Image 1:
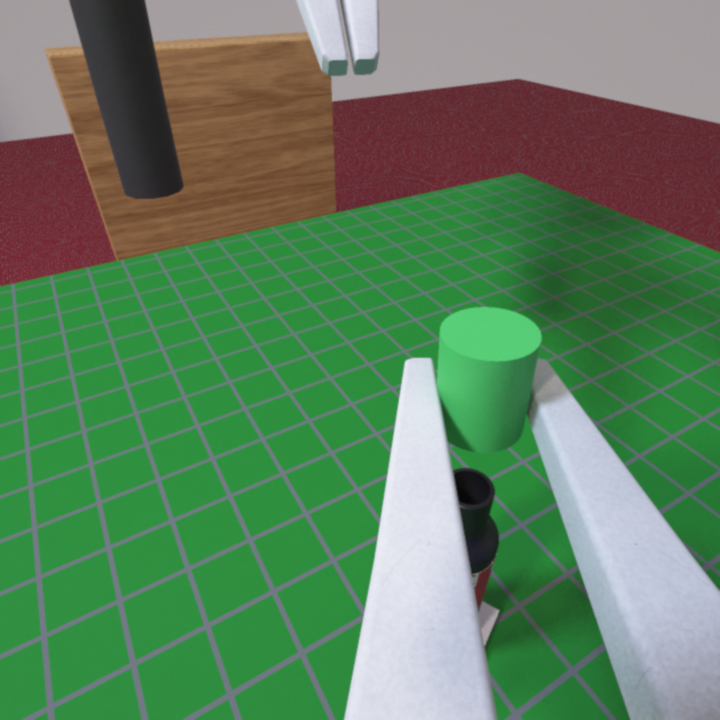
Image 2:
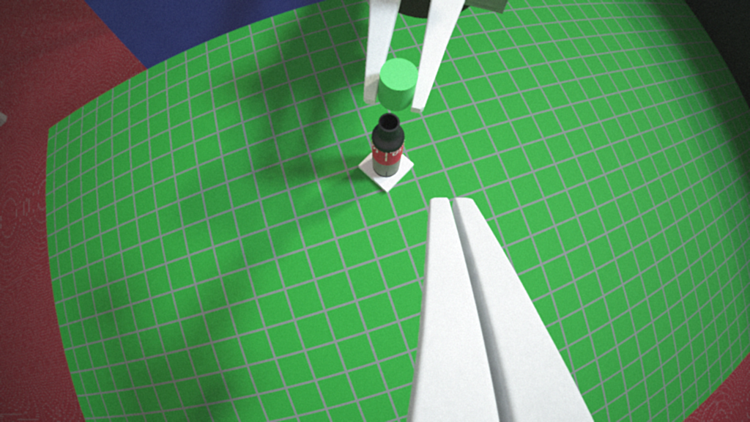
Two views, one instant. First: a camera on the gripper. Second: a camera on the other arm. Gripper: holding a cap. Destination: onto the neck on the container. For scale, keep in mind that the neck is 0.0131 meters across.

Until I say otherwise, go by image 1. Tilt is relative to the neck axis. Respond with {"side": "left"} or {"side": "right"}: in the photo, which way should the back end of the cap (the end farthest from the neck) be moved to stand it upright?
{"side": "right"}
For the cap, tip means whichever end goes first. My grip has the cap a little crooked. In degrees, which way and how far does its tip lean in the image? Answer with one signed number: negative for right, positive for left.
-3.1°
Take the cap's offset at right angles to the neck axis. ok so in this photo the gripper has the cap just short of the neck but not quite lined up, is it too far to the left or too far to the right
too far to the left
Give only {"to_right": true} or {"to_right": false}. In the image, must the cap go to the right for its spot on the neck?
{"to_right": true}
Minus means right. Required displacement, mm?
-0.8 mm
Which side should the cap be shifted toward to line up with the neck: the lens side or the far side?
the far side
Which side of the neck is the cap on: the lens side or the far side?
the lens side
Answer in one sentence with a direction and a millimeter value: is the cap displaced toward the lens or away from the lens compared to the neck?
It is displaced 3.5 mm toward the lens.
